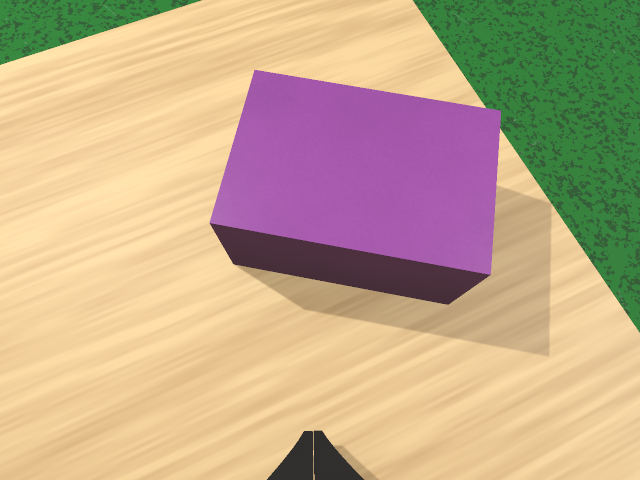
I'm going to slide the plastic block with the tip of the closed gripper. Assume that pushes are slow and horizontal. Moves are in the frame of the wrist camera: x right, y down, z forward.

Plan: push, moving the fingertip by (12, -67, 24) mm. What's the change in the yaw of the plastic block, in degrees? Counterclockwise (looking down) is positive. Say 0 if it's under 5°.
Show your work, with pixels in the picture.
The push goes from (313, 443) to (346, 238).
In the picture, it goes mostly up.
The center of mass is at (356, 193). Projected to the push's height, it's at (353, 209).
The push's line passes through the center of mass.
Pushing up, through the center of mass, slides it with almost no turn.
Answer: 0

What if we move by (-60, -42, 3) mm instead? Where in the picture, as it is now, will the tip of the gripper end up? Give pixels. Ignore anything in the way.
(136, 313)

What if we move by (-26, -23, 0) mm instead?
(234, 374)

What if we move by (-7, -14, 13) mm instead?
(293, 387)
